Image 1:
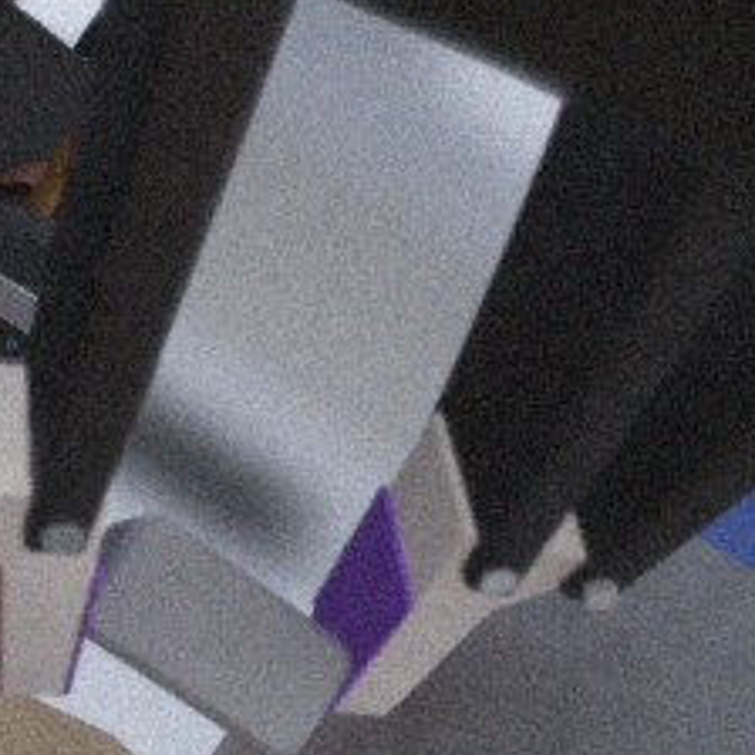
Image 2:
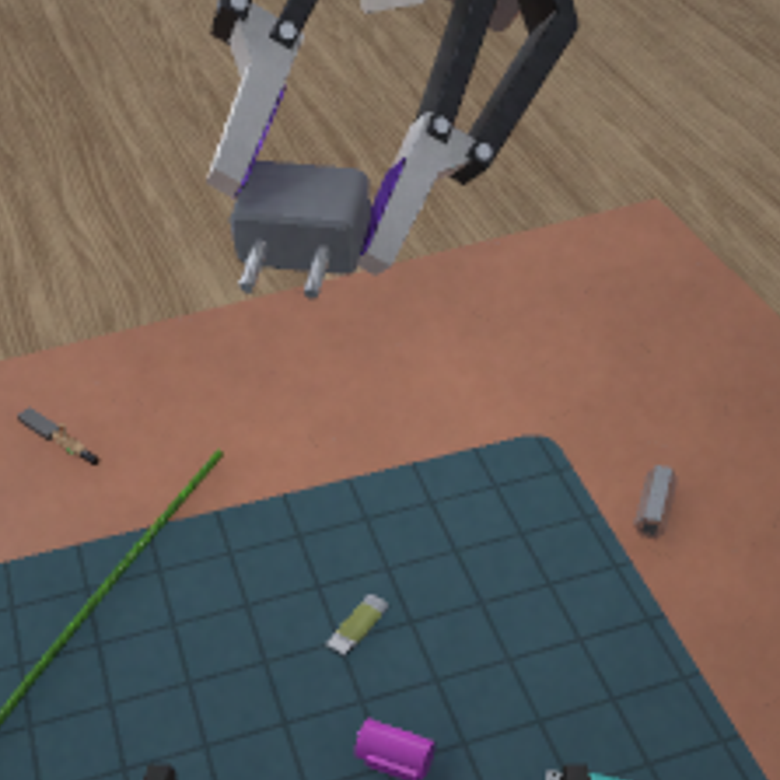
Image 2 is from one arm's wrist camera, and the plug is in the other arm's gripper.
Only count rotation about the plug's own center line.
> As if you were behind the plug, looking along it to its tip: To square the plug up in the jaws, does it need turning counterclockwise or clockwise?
Counterclockwise
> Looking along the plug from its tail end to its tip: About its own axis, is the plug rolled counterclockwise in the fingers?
No
